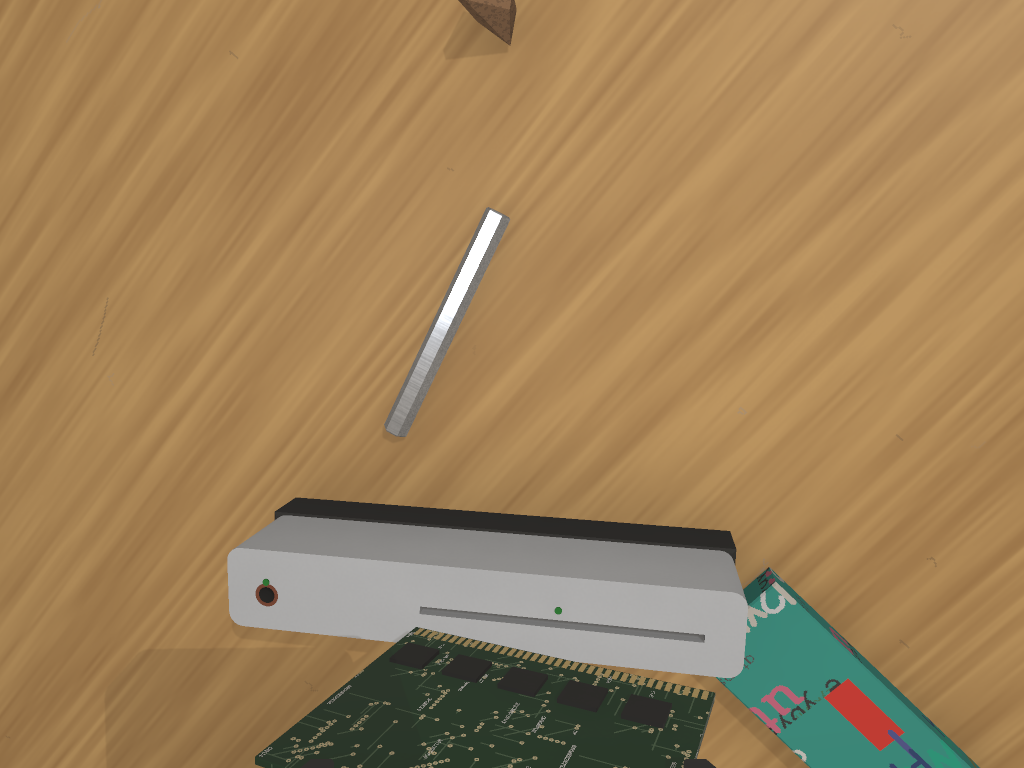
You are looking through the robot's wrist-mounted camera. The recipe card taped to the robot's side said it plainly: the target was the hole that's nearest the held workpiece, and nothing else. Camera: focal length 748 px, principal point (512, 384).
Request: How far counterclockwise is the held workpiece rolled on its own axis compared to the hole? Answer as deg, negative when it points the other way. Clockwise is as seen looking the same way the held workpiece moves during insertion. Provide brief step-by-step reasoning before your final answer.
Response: Across its leading end, its midline runs from (422, 630) to (707, 693)
Matched to the hole, that would run from (422, 627) to (707, 697)
So it's rolled about 1° counterclockwise
=> 1

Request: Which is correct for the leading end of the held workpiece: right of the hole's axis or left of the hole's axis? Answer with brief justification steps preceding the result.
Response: Leading end at (553, 659), hole at (557, 624)
Gap along the axis ≈ 20.8 mm
Pushed straight in, it lands at (562, 619)
Its miss has a component of 3.1 px right
Scale that way ≈ 3.78 px/mm
Offset = 3.1 / 3.78 = 0.8 mm
=> right

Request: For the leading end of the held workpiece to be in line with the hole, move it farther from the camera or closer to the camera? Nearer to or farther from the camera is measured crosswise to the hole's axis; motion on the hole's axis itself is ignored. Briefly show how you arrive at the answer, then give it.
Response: Leading end at (553, 659), hole at (557, 624)
Gap along the axis ≈ 20.8 mm
Pushed straight in, it lands at (562, 619)
Its miss has a component of 5.3 px closer to the camera
Scale that way ≈ 3.47 px/mm
Offset = 5.3 / 3.47 = 1.5 mm
=> farther

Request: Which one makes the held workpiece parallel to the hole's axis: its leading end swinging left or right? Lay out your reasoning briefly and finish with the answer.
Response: Leading end at (553, 659)
30 mm back along its center line: (501, 727)
If it were straight, that would be at (536, 736)
The difference has a component of 36.7 px left
At about 4.98 px/mm, that's 36.7 / 4.98 = 7.4 mm
Its tail end leans asin(7.4 / 30) = 14° that way, so its leading end points right
=> left

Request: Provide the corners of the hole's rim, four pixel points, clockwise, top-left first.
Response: (423, 606), (700, 634), (700, 642), (423, 614)

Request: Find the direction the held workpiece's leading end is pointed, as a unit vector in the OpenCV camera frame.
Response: [0.40, -0.12, 0.91]

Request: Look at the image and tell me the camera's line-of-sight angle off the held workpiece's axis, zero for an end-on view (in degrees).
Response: 34

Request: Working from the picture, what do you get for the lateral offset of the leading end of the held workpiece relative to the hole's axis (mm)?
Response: 1.7
